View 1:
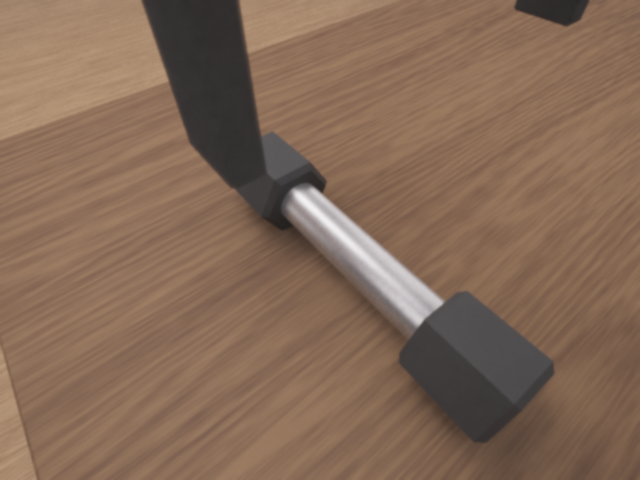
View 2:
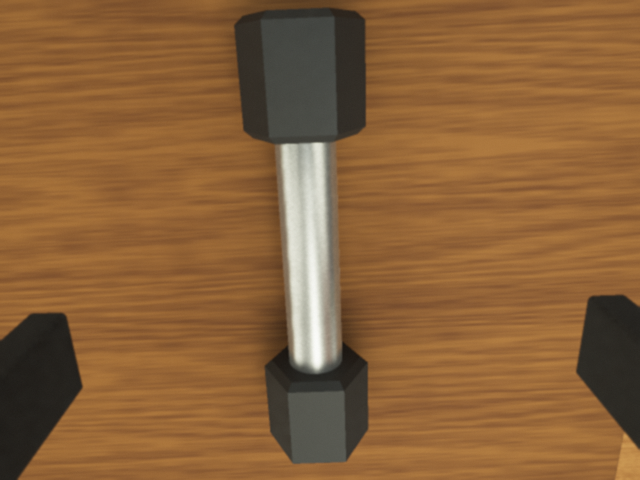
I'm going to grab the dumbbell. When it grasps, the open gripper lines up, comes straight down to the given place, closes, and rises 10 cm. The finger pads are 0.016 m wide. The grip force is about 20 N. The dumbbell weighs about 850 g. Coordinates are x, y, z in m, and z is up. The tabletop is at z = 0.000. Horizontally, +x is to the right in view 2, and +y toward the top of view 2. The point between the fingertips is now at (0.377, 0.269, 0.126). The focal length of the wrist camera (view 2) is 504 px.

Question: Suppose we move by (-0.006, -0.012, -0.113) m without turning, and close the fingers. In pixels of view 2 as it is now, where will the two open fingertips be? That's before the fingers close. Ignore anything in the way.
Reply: (187, 230) and (432, 222)

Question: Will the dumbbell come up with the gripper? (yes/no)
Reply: yes
